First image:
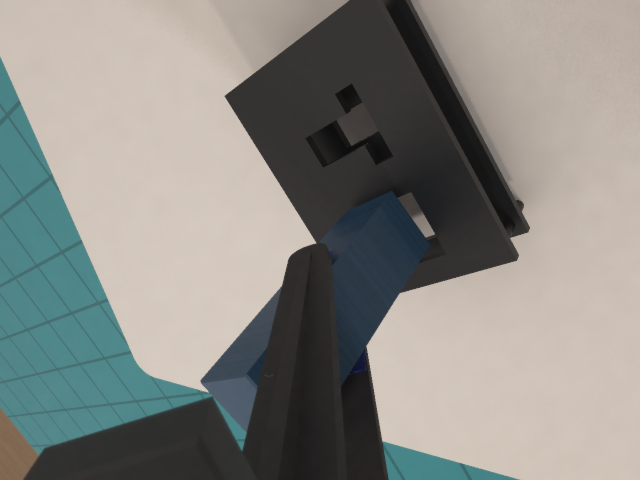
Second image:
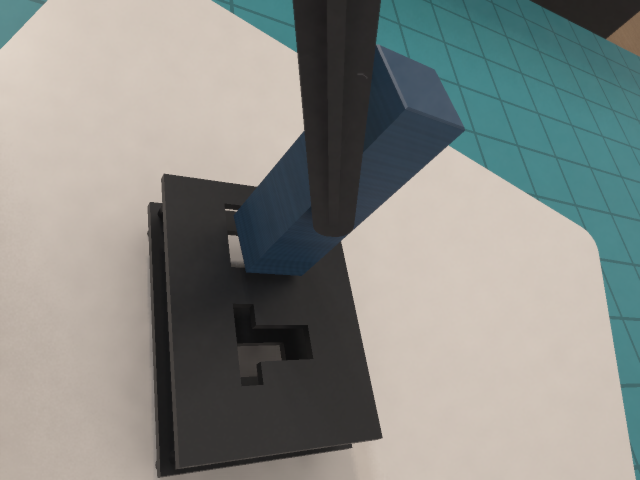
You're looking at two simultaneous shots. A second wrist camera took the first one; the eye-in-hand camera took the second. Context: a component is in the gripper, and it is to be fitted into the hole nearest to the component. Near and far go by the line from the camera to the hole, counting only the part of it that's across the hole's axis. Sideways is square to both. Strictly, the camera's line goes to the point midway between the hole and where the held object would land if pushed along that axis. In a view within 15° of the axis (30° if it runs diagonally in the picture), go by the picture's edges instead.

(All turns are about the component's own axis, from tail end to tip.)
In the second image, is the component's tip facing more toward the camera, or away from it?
Away
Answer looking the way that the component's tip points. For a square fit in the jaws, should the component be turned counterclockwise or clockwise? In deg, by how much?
Clockwise, 15°
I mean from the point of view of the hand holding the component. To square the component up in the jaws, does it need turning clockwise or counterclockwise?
Clockwise
